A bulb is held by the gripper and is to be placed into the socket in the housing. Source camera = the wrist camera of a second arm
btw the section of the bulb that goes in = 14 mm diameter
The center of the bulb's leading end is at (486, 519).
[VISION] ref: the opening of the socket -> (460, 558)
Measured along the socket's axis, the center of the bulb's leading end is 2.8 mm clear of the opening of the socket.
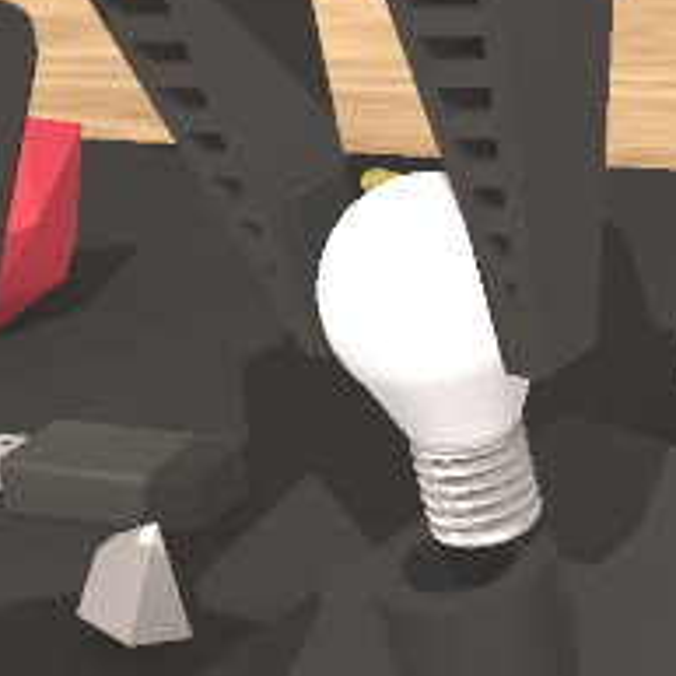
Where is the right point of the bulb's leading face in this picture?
(540, 507)
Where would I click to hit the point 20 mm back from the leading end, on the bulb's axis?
(453, 371)
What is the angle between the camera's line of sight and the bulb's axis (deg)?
61.1
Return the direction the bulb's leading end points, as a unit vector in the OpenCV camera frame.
[0.18, 0.84, 0.51]
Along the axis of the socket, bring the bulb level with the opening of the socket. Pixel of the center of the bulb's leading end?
(490, 538)
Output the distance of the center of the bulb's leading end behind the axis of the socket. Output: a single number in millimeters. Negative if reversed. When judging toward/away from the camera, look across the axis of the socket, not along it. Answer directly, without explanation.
2.8
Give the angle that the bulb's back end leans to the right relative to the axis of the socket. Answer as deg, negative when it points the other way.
0.8
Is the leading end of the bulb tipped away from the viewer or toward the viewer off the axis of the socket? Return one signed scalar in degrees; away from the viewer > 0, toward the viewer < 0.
-1.8
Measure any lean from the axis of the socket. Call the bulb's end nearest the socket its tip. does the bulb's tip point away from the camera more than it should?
no
